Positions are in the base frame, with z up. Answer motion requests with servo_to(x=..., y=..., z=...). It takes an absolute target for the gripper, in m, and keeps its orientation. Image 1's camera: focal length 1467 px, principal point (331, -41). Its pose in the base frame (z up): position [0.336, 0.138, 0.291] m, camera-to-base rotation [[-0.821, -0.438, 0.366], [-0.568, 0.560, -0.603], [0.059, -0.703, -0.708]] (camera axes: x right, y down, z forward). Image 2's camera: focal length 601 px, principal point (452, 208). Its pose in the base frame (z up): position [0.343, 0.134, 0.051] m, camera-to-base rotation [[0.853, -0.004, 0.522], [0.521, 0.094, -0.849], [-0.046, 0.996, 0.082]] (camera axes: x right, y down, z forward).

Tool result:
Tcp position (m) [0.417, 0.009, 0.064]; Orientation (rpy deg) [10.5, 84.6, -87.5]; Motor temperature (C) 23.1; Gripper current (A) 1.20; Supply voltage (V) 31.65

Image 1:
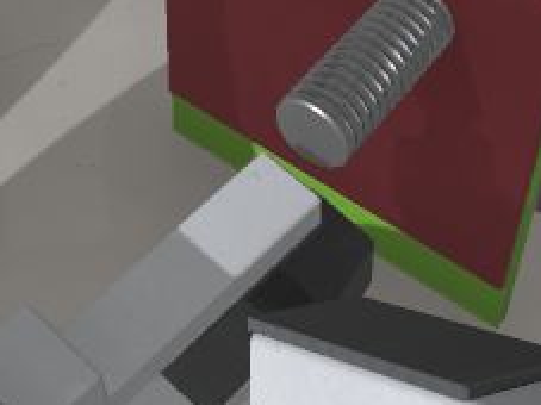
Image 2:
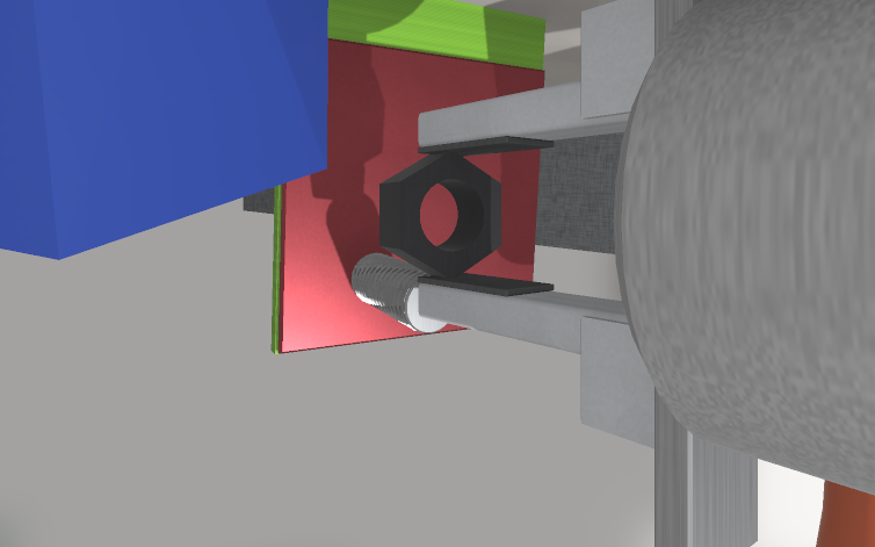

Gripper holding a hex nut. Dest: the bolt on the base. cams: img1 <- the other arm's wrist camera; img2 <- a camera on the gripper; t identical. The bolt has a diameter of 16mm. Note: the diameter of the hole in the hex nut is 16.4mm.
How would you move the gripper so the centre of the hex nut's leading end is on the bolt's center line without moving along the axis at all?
servo_to(x=0.420, y=0.009, z=0.087)
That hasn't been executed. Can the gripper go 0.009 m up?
servo_to(x=0.417, y=0.009, z=0.073)
